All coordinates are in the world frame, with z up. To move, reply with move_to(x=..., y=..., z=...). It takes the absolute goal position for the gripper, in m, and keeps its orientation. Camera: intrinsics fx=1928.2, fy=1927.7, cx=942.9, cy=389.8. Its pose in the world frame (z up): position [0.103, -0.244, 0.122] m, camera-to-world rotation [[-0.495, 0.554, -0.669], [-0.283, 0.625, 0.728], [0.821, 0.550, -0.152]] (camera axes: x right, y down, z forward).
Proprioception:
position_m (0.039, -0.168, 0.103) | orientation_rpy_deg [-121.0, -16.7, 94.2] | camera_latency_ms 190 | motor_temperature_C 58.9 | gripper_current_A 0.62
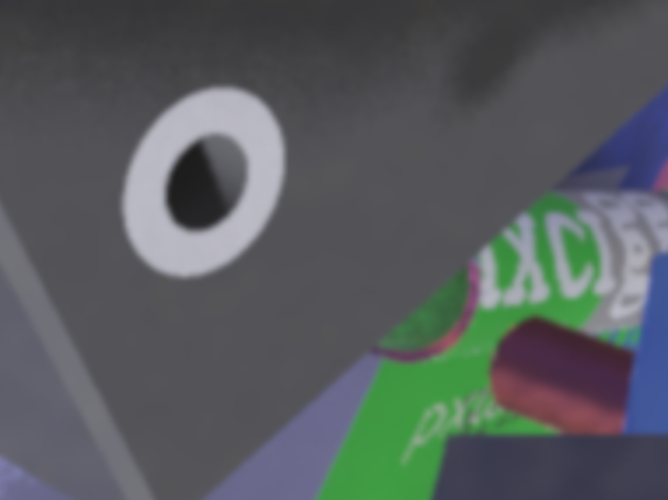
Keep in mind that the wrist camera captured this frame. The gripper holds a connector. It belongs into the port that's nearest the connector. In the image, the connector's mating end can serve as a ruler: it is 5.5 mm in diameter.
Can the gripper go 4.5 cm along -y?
move_to(x=0.039, y=-0.213, z=0.103)

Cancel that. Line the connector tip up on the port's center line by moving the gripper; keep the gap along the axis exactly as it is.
move_to(x=0.039, y=-0.171, z=0.102)
